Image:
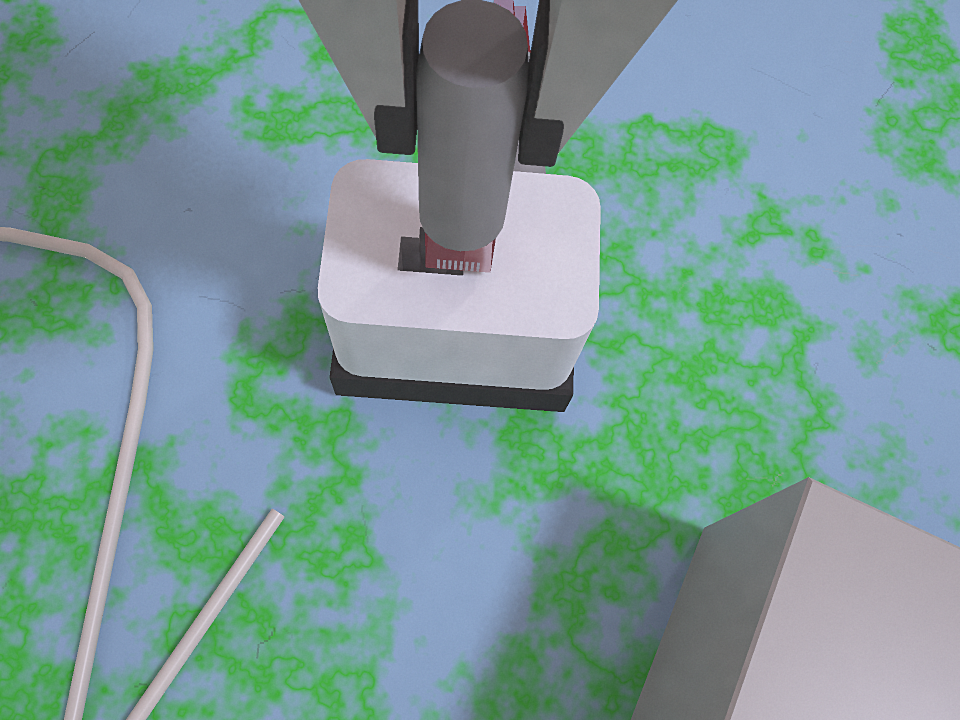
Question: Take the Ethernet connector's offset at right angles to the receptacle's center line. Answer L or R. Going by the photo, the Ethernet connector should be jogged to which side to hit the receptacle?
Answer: L
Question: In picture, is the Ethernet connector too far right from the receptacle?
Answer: Yes
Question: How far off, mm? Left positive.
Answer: -5 mm
